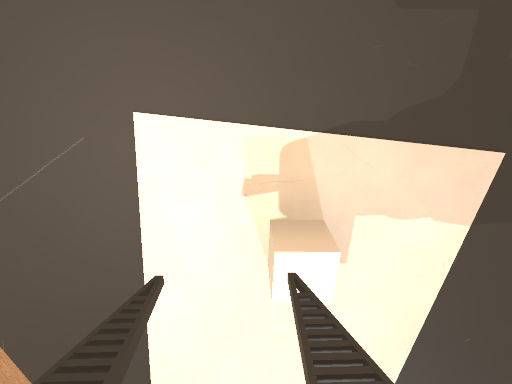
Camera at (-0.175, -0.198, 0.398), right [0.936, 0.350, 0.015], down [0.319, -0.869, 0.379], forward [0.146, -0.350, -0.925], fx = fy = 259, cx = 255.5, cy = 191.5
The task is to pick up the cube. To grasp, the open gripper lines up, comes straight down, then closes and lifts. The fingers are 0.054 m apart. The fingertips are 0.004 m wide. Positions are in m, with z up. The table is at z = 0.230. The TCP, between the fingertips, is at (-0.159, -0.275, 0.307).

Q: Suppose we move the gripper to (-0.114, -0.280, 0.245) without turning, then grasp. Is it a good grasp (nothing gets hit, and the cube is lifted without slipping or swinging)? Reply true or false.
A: true

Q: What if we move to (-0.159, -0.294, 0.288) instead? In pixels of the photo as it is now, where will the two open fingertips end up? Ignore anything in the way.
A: (167, 280) and (269, 278)

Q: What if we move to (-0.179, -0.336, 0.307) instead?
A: (96, 359) and (203, 356)
